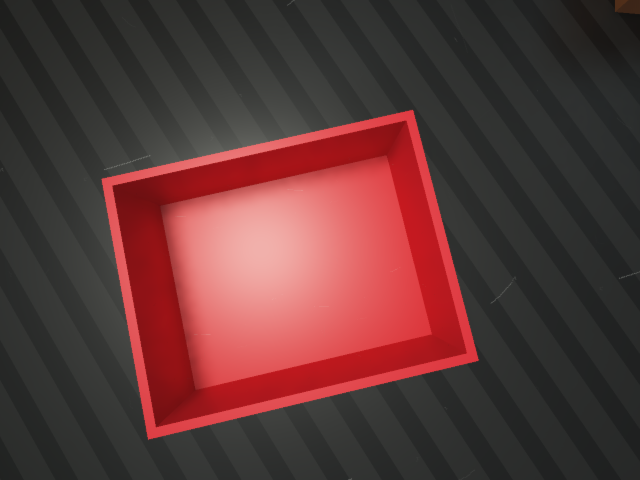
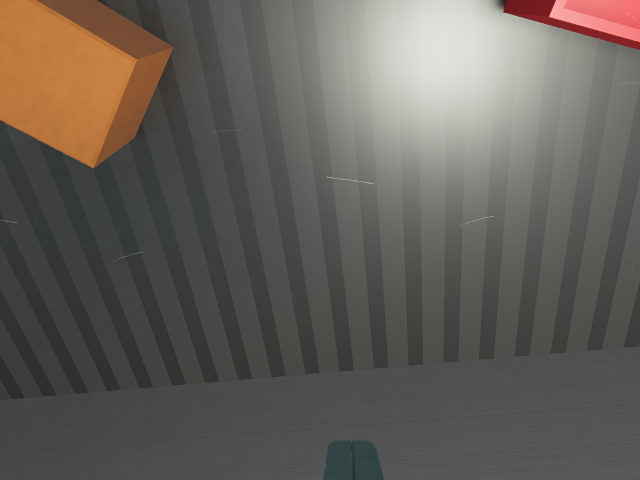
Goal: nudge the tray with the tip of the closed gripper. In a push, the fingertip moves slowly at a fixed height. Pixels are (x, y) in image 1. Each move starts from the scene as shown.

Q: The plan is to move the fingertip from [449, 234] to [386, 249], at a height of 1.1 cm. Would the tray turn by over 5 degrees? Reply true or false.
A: false

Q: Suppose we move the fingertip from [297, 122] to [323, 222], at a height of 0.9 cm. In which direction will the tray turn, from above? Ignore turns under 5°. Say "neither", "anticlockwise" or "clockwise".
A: clockwise

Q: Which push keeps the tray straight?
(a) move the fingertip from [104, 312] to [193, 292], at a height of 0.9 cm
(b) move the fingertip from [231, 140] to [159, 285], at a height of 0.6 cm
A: (a)
